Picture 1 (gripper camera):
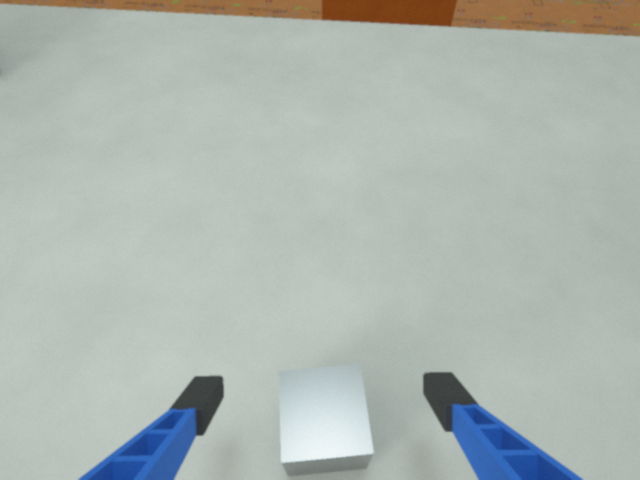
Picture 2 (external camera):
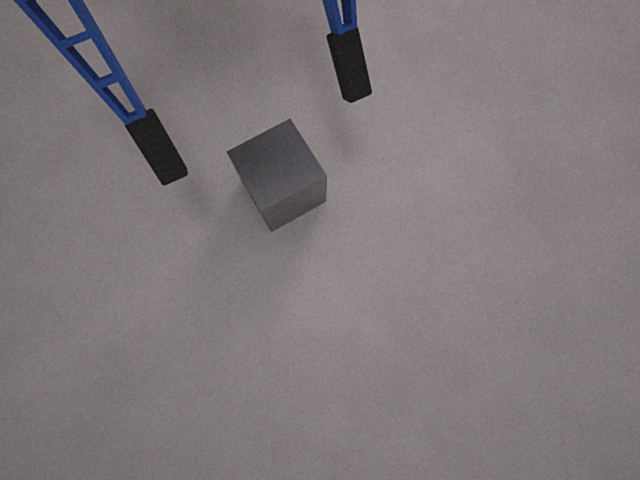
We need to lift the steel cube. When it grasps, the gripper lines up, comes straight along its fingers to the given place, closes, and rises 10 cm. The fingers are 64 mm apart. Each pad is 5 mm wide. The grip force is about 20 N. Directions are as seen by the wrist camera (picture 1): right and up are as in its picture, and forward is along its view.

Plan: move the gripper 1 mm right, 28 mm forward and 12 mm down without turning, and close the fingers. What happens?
It's held firmly, and lifts cleanly.

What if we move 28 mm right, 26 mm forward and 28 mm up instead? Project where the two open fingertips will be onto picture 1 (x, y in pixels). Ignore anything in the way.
(311, 289) and (479, 287)

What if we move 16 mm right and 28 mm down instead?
(272, 473) and (471, 470)

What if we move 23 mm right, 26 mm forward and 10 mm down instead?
(299, 389) and (466, 386)

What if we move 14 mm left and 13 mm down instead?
(182, 427) and (380, 424)

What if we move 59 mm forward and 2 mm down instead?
(252, 346) and (391, 344)

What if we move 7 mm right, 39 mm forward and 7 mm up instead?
(261, 337) and (415, 335)
